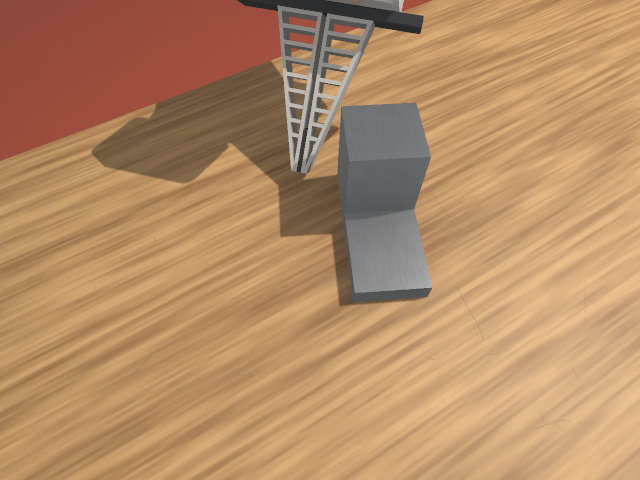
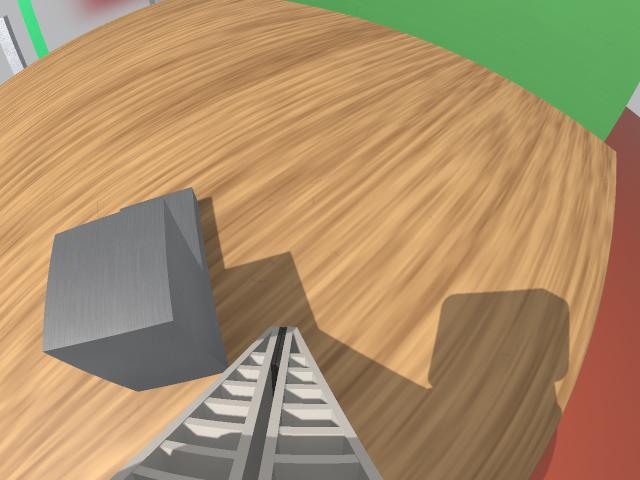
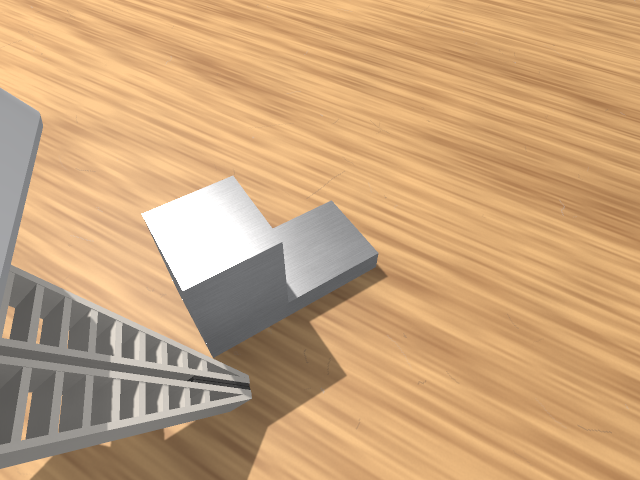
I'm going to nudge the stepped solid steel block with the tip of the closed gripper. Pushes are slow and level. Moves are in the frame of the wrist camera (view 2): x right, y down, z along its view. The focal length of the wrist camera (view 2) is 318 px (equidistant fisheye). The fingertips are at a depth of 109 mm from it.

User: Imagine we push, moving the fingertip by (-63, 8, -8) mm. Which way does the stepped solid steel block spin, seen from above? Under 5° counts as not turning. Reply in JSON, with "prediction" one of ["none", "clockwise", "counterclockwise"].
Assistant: {"prediction": "clockwise"}
